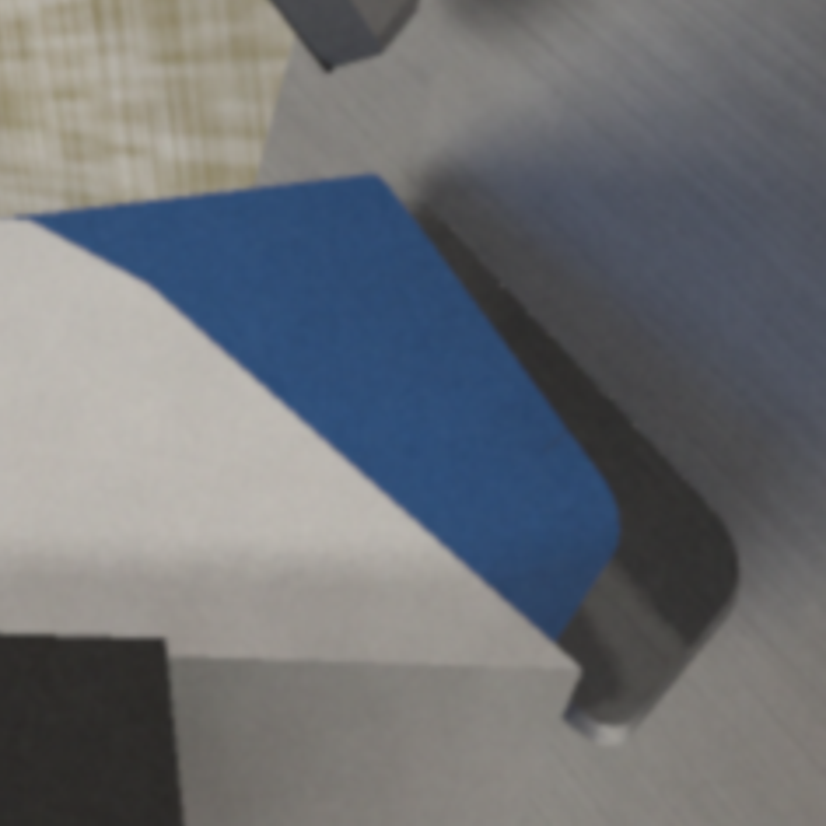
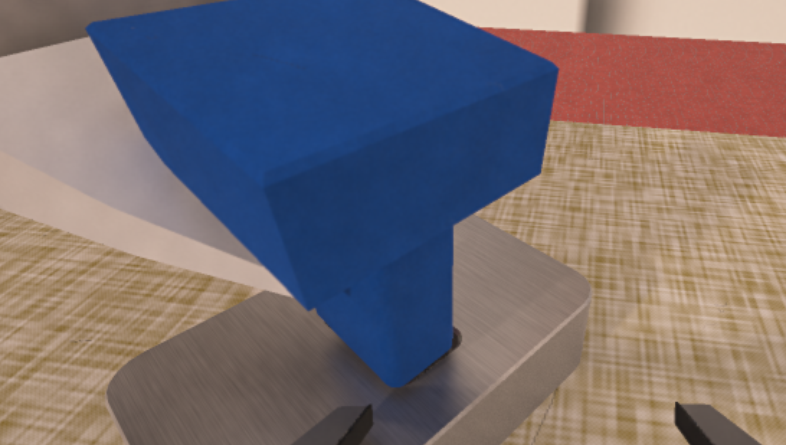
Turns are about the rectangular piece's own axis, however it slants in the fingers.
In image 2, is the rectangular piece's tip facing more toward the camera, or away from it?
Away
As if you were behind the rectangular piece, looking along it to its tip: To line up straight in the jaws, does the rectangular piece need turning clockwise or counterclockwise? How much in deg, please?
Counterclockwise, 11°
